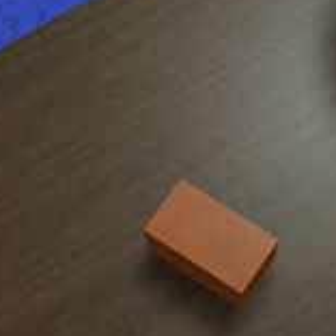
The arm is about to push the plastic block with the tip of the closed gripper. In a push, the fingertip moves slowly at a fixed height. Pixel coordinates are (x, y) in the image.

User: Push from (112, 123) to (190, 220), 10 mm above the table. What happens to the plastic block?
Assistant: It slides along with almost no turn.

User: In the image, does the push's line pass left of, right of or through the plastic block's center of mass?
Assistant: Through it

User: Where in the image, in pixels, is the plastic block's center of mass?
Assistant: (211, 244)

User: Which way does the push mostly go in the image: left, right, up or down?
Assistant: down
